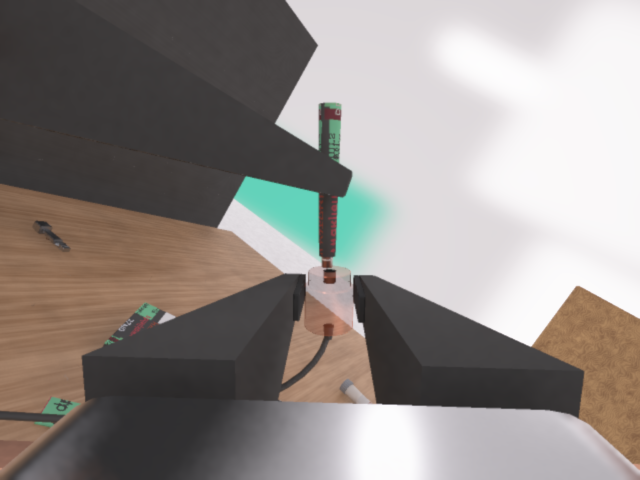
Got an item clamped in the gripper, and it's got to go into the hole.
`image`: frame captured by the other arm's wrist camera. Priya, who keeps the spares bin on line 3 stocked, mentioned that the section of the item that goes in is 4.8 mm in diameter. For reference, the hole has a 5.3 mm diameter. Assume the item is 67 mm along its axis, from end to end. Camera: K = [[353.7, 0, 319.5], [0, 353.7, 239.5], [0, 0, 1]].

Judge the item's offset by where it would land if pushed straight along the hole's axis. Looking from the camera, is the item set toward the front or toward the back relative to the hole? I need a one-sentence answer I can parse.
It is set toward the back.

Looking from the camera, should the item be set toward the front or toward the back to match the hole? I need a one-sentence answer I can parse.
It should be set toward the front.

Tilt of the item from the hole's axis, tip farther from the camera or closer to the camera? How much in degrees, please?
0 degrees

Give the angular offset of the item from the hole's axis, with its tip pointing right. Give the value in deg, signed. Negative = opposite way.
0
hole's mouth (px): x=329, y=270
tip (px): x=326, y=266
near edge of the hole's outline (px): x=329, y=272
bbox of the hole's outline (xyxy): [323, 269, 335, 272]
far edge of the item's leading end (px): x=327, y=265
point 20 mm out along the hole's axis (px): x=330, y=223
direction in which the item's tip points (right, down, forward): [-0.01, 0.98, 0.19]
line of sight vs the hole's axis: 74 degrees
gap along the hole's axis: 0.2 mm
